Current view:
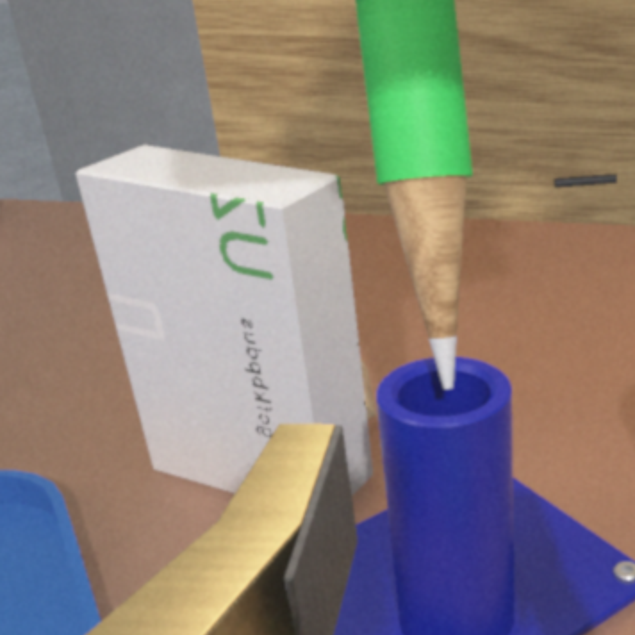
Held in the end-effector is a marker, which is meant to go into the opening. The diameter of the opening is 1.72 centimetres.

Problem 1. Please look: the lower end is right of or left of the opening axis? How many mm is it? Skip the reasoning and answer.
Right, 1 mm
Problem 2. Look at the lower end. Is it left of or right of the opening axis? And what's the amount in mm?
Right, 1 mm
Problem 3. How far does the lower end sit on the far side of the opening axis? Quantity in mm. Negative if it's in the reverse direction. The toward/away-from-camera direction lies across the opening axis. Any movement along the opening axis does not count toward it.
-3
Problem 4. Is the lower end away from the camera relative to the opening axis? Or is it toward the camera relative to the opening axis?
Toward
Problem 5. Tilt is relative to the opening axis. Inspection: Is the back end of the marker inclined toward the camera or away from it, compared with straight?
The back end is inclined 23° away from the camera.
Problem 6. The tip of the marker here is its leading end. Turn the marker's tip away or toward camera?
away
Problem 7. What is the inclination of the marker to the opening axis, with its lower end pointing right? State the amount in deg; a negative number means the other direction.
3
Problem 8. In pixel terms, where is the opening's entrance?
[444, 388]
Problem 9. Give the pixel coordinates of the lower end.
[448, 387]
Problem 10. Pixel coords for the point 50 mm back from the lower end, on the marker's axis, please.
[416, 100]
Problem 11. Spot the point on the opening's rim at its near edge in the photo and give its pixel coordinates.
[445, 413]
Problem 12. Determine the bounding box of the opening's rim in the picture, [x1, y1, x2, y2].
[397, 365, 490, 413]
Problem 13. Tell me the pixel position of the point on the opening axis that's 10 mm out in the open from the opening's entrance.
[441, 340]
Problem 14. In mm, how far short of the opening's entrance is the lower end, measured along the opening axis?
2 mm
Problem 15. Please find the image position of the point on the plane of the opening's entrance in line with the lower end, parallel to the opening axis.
[448, 397]
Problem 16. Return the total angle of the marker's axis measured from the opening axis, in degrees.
23°
